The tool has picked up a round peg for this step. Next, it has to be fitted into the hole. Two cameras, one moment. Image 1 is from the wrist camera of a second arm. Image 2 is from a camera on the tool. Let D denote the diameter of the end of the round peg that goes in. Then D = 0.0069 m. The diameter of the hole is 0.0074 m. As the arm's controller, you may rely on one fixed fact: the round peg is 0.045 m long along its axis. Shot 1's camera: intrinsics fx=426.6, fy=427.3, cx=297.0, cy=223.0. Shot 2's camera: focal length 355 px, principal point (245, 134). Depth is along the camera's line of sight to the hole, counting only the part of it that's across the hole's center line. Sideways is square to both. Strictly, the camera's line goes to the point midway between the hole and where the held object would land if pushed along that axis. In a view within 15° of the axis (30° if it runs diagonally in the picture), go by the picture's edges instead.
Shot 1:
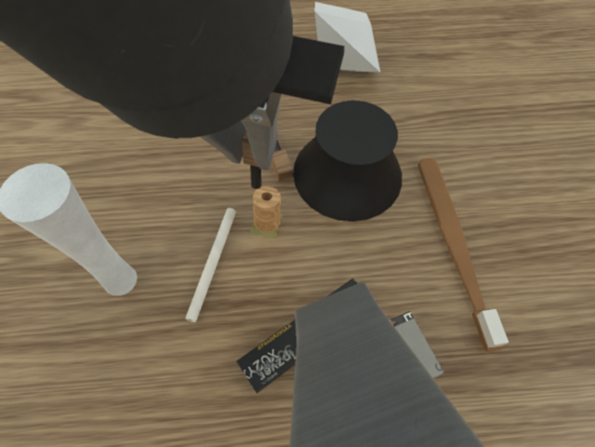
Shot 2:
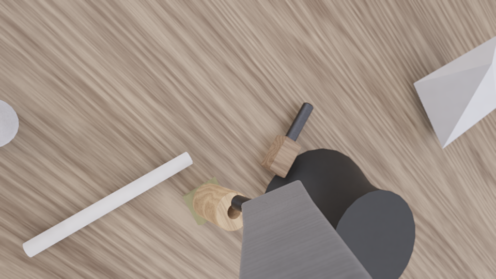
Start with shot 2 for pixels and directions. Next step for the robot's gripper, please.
Shift the round peg 4.5 mm toward the bottom of the picture and 5.6 mm further from the camera. Then push it straight in.

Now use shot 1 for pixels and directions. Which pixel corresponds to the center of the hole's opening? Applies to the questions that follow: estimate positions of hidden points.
(266, 196)

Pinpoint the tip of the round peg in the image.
(256, 185)

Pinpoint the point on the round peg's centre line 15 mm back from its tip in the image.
(255, 170)

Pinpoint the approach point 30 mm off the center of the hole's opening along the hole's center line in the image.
(266, 165)

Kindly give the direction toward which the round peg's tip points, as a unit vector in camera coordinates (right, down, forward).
[-0.05, 0.59, 0.80]

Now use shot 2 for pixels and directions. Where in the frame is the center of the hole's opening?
(234, 211)

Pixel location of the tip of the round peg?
(236, 202)

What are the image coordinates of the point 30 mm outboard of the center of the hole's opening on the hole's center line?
(270, 227)

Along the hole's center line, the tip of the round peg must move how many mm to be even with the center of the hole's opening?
7.9 mm

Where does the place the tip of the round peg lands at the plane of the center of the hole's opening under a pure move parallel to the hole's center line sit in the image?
(228, 198)

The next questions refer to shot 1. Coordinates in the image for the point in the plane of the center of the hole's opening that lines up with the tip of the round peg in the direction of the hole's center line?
(256, 193)

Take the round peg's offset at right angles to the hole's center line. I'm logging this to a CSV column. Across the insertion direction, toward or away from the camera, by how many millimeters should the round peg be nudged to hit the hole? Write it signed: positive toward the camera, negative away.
2.5
